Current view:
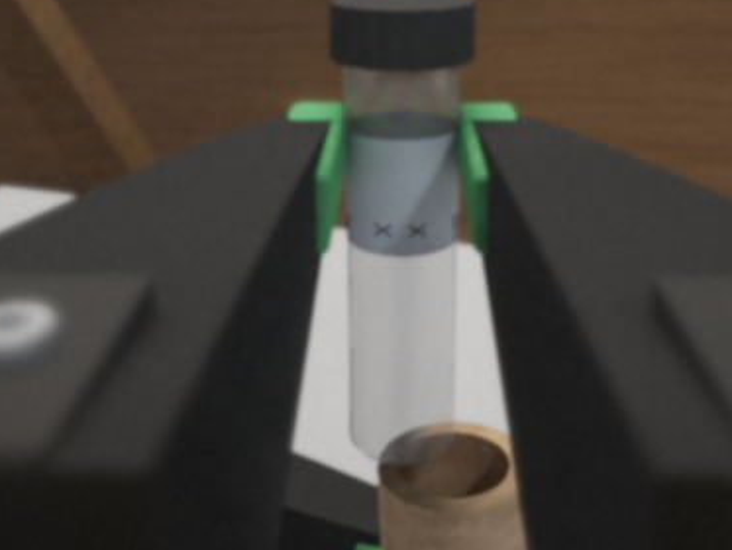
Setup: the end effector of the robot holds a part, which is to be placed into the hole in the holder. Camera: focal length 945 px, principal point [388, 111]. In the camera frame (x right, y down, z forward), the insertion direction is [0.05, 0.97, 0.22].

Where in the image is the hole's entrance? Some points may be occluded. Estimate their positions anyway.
[453, 463]
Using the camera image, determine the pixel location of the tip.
[401, 437]
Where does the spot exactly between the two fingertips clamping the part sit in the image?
[402, 134]
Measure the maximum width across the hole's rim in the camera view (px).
112 px
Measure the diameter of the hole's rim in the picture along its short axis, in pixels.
66 px
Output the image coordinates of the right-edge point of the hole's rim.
[509, 461]
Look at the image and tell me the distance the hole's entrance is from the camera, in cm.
15.6 cm
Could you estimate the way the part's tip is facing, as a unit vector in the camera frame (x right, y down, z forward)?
[0.00, 0.97, 0.25]
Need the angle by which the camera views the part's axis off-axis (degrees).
57 deg
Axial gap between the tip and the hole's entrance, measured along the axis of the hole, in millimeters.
2.9 mm
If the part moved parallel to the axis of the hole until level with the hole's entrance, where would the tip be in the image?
[402, 453]
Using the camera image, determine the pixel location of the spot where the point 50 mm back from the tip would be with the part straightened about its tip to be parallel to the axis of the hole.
[386, 127]
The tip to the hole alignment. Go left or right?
right
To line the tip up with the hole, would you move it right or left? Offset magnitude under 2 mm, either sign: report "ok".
right
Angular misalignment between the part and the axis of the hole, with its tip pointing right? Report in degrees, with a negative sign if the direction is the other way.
-3
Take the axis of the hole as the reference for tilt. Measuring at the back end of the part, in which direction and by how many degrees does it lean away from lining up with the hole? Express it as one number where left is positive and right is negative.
-3°
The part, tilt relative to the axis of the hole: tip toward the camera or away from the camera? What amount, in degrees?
away, 1 deg
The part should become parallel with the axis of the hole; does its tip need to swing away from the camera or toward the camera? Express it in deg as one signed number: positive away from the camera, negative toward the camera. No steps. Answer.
-1
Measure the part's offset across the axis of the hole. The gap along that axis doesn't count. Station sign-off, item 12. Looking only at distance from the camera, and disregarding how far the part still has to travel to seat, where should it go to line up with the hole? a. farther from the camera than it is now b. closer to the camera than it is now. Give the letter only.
b
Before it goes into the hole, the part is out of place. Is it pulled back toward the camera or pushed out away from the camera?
Pushed out
